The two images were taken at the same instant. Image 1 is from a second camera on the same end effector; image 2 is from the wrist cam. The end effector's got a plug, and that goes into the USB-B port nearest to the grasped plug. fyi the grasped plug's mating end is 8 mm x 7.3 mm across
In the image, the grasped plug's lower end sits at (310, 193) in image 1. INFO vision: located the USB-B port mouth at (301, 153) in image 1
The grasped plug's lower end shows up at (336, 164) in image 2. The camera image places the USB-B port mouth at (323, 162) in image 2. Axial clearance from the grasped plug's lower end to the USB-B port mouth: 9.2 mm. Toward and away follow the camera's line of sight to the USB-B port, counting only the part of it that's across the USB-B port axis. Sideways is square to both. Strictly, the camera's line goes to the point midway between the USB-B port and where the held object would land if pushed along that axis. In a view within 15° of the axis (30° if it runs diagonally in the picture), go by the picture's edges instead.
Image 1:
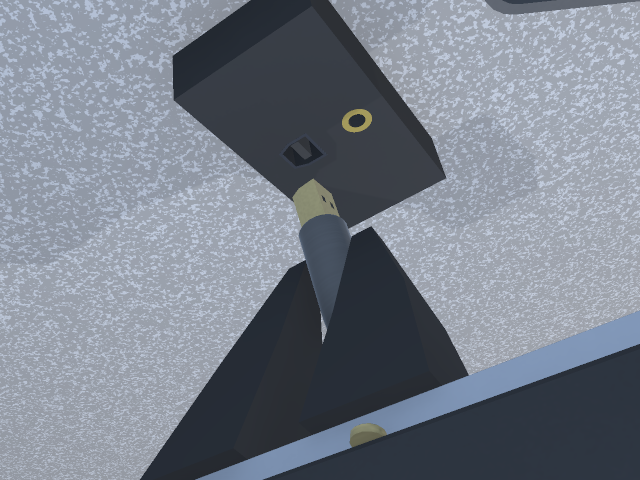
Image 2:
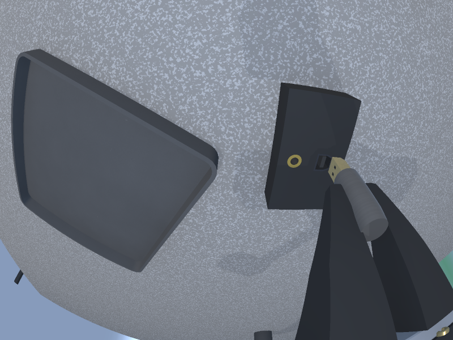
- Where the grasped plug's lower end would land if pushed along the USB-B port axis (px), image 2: (329, 155)
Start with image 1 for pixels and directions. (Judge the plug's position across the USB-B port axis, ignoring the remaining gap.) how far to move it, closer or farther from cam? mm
closer, 5.1 mm
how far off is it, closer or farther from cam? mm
farther, 5.1 mm
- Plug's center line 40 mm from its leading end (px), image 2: (373, 228)
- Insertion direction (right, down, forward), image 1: [-0.15, -0.79, 0.60]
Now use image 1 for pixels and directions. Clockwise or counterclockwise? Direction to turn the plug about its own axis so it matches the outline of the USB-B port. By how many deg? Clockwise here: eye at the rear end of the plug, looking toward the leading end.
Clockwise, 2 degrees
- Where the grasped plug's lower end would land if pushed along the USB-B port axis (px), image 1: (305, 166)
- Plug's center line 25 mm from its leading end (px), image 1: (336, 273)
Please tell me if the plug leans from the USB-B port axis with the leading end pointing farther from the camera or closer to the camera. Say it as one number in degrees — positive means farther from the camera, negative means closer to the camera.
1
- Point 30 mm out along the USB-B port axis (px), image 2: (348, 202)
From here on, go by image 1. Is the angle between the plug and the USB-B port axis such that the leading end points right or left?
Left
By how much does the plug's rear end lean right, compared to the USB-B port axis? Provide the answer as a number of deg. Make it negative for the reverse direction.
6
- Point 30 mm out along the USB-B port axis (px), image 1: (319, 249)
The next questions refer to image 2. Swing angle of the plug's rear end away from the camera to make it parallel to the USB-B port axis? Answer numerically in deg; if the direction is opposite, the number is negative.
5
